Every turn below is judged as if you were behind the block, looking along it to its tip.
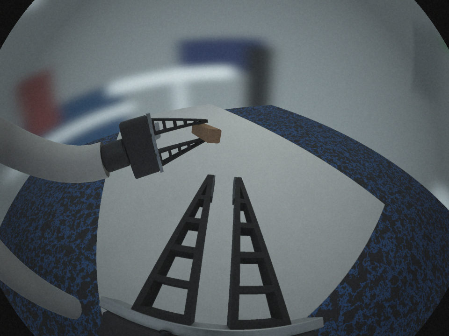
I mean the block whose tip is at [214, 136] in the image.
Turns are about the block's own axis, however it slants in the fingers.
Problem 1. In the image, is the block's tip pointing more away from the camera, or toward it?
Toward
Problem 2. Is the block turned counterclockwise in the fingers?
Yes
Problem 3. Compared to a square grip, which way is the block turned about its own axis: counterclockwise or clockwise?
Counterclockwise
